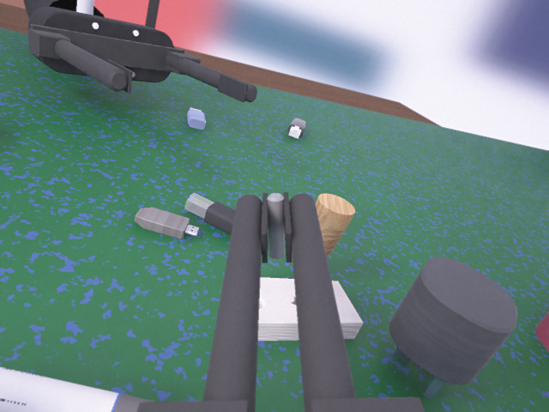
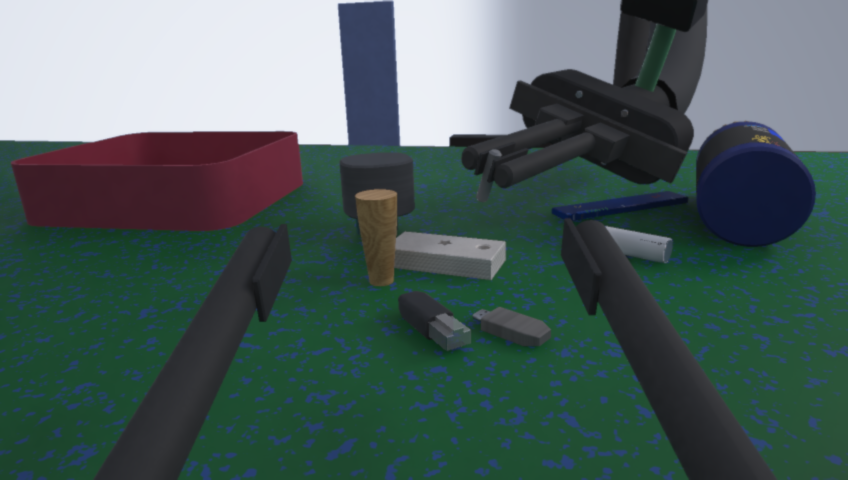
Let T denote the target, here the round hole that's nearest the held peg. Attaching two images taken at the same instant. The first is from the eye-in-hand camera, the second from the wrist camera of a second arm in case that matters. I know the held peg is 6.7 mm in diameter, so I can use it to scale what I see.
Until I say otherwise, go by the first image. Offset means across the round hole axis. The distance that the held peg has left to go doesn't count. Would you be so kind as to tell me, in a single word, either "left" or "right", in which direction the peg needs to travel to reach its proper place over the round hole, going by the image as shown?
left
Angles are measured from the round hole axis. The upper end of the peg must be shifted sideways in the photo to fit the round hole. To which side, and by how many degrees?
Right, 19°
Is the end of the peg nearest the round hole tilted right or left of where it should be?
right
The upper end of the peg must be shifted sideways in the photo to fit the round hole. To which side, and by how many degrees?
Right, 19°
